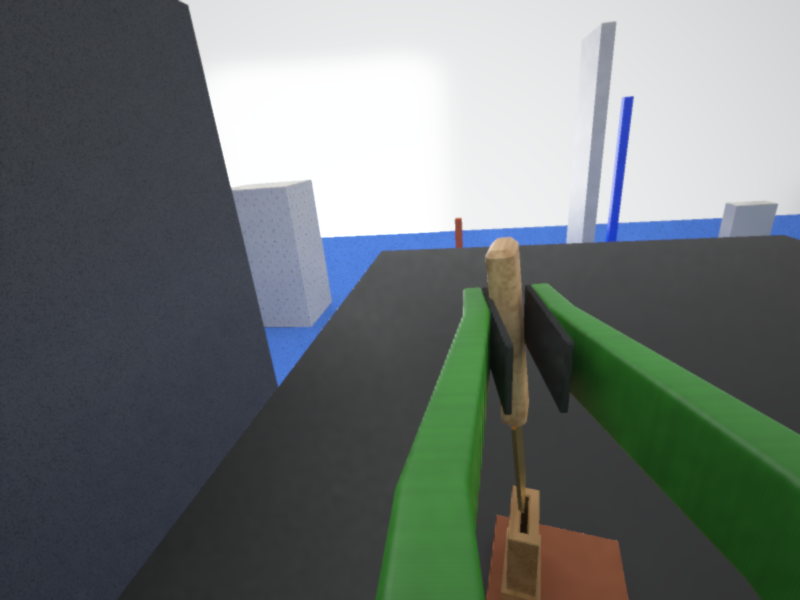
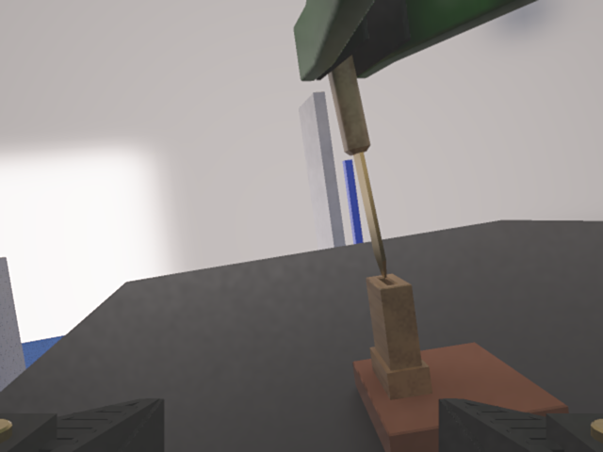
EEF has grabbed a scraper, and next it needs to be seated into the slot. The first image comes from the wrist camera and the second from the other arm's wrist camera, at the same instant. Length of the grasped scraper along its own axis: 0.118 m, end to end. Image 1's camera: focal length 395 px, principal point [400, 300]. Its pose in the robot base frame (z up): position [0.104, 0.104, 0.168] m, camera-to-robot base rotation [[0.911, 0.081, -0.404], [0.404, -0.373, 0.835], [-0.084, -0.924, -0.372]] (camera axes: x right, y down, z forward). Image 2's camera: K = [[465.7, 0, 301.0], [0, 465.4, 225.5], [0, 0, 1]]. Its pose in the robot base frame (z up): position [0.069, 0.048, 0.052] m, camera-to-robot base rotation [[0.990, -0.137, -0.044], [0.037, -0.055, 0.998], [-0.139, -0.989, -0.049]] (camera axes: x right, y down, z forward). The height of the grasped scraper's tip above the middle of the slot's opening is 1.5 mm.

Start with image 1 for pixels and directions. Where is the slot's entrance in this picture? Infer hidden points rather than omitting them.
[524, 512]
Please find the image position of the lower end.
[523, 506]
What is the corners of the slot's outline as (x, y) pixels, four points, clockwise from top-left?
[522, 494], [528, 495], [527, 532], [519, 531]
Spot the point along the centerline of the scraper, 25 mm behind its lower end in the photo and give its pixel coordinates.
[519, 463]
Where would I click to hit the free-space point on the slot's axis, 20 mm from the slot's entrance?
[526, 477]
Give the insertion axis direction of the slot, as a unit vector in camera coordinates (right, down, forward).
[0.08, 0.92, 0.37]
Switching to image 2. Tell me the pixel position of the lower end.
[384, 276]
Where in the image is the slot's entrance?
[386, 280]
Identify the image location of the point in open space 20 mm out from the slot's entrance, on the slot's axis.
[380, 231]
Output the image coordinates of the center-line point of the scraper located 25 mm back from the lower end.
[371, 215]
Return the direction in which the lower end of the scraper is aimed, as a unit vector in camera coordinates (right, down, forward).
[0.22, 0.97, 0.10]
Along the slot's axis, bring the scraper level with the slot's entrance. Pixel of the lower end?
[384, 280]
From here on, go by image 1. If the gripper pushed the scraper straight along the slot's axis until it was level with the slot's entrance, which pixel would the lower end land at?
[523, 509]
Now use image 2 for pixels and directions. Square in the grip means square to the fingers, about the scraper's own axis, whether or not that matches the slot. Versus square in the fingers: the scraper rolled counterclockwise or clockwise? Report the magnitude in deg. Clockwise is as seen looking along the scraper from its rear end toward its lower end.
18° clockwise
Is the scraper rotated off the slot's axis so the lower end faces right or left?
right
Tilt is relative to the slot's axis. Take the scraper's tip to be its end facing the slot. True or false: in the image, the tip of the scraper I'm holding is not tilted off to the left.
True
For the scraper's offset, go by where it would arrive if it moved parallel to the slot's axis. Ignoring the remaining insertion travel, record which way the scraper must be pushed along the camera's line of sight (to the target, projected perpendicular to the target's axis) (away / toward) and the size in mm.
Toward, 1.6 mm
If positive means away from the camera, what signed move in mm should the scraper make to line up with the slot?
-1.6 mm
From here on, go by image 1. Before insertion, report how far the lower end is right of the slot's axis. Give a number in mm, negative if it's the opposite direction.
-0.6
